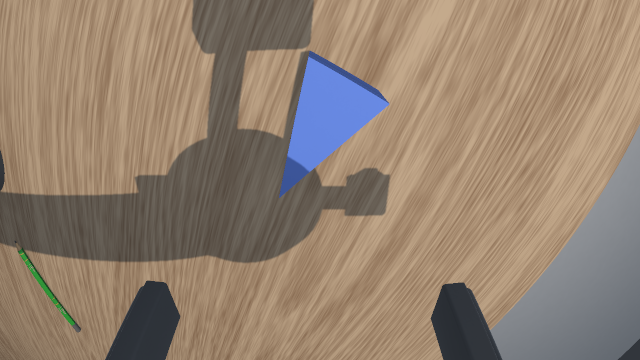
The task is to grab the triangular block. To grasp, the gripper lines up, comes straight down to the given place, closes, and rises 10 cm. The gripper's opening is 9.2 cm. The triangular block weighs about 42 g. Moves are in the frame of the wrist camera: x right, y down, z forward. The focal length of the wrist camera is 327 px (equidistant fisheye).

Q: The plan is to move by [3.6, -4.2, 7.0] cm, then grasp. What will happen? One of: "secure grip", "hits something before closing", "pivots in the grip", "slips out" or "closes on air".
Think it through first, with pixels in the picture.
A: Open fingertips: [290, 182] and [455, 181]
Their height above the table: 2.4 cm
Way in: a finger hits the triangular block at [284, 171].
Answer: hits something before closing
